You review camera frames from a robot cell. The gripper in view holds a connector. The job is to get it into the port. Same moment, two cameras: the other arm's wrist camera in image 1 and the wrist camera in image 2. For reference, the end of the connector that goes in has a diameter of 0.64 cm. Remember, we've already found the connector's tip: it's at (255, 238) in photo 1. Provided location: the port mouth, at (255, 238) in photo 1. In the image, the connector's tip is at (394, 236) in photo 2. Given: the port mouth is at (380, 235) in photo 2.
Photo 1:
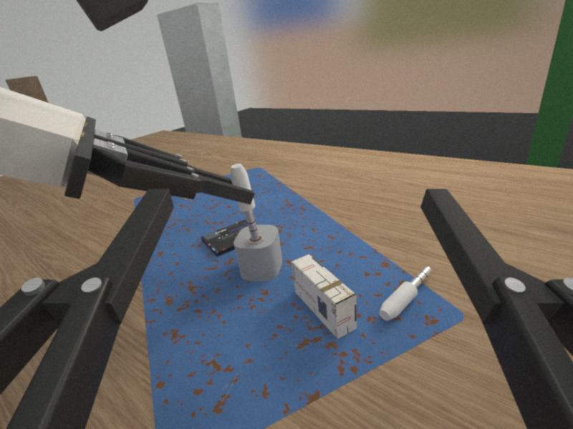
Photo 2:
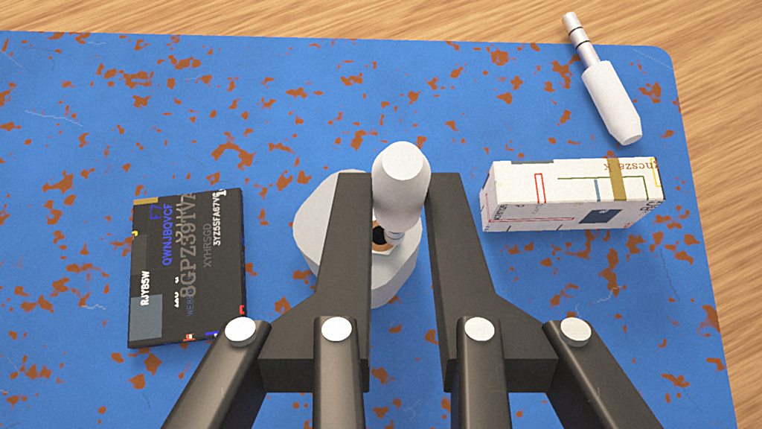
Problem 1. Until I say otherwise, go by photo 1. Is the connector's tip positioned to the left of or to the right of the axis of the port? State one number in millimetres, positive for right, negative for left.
0.2
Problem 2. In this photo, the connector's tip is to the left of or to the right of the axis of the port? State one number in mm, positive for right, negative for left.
0.2
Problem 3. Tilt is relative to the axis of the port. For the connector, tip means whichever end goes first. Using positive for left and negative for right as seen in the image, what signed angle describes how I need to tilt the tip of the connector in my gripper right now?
4°
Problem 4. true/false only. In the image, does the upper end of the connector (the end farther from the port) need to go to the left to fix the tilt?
false
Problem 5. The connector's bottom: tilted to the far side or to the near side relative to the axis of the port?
Far side
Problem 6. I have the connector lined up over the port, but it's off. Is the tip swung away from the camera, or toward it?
Away from the camera.
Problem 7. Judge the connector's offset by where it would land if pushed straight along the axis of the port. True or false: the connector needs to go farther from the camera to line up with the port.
True
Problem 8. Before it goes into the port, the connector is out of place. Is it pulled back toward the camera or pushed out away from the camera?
Pulled back
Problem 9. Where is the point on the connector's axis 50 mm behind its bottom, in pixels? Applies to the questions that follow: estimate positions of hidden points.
(241, 184)
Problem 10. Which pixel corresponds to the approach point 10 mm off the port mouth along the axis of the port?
(253, 228)
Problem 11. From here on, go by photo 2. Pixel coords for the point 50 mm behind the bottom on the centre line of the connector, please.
(399, 184)
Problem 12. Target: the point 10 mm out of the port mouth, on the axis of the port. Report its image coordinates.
(380, 225)
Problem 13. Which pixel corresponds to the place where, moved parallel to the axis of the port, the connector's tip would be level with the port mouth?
(394, 238)
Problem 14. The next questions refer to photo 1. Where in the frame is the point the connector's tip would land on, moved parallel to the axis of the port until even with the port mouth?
(256, 241)
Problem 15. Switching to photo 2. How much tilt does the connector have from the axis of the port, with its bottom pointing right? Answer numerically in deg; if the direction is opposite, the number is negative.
-1
